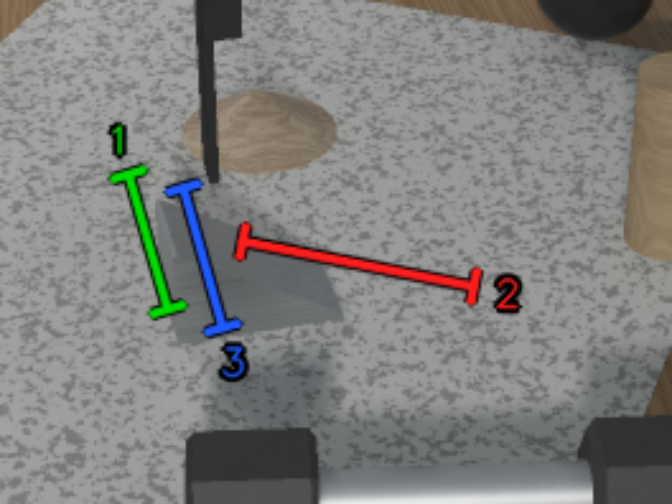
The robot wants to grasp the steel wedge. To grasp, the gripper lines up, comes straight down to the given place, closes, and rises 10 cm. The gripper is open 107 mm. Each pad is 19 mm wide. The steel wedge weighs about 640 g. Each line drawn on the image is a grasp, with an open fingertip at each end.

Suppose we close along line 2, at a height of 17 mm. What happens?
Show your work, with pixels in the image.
Open fingertips: (242, 241) and (473, 286)
Way in: a finger hits the steel wedge at (226, 228).
Answer: A finger hits the steel wedge on the way in.
